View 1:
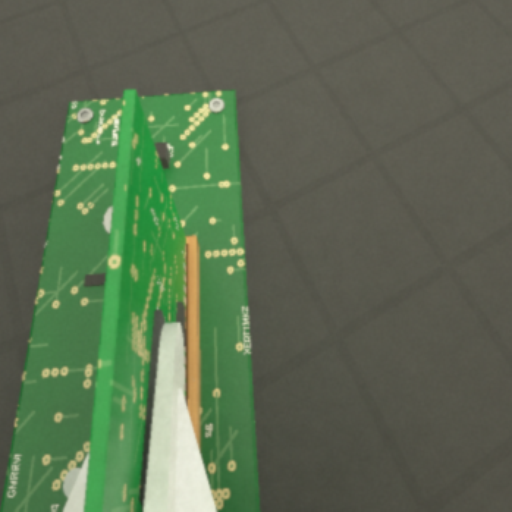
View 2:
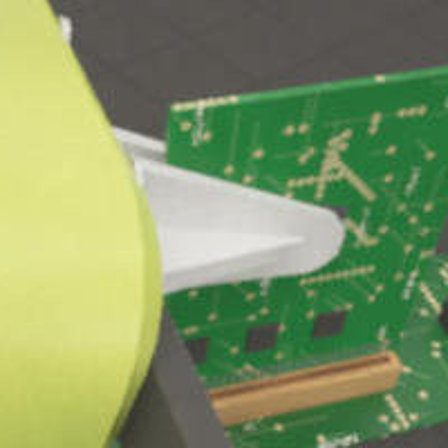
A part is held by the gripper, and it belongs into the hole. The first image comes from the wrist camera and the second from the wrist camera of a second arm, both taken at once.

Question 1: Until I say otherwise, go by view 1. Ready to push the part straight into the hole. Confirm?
Yes. It's lined up and straight, so push it straight in.
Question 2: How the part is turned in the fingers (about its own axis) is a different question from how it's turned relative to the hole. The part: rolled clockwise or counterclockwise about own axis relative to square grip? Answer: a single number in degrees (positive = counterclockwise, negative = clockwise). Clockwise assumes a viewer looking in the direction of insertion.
0
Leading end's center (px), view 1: x=181, y=393
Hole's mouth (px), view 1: x=183, y=395
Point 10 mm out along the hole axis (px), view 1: x=176, y=389
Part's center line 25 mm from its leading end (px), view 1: x=162, y=376
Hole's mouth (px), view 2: x=270, y=384
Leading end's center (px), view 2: x=273, y=374
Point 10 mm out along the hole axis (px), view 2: x=278, y=350
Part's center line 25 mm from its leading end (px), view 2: x=295, y=280
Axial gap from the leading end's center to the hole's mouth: 3.0 mm
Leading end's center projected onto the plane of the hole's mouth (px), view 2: x=270, y=384
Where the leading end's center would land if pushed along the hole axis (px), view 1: x=183, y=394
